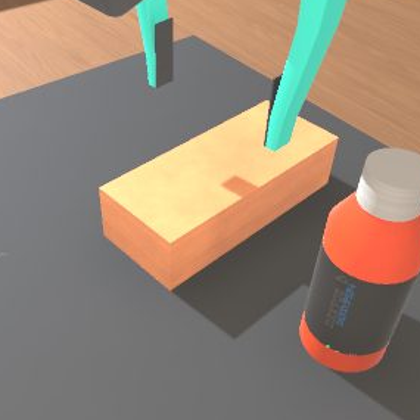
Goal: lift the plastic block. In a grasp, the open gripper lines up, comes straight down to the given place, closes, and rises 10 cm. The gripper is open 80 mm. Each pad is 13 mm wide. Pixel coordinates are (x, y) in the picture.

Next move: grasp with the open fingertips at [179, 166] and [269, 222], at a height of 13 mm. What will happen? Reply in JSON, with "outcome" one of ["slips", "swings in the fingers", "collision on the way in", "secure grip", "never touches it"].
{"outcome": "secure grip"}
